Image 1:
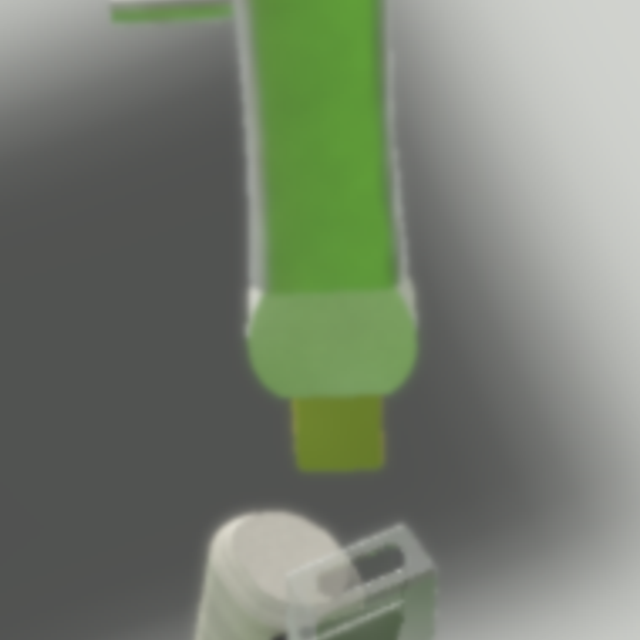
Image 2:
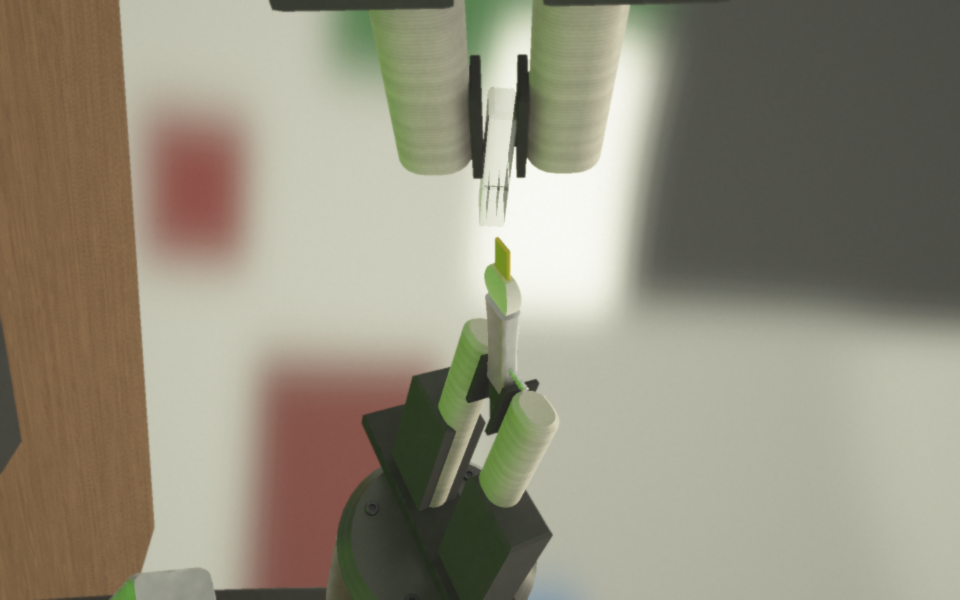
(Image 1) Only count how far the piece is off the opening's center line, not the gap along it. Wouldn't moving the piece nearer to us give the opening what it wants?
Yes
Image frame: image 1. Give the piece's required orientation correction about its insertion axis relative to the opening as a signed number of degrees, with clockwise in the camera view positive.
-27.3°
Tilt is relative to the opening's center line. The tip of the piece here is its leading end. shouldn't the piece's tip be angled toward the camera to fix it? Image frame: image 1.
no
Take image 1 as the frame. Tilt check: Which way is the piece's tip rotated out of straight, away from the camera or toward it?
The tip is rotated 4.9° toward the camera.
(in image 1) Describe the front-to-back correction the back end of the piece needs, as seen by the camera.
Leaning toward the camera
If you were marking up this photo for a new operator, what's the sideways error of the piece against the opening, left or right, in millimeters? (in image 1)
Left, 2 mm
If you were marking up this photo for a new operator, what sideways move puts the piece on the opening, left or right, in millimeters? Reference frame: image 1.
Right, 2 mm
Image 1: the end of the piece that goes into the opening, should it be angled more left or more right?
left
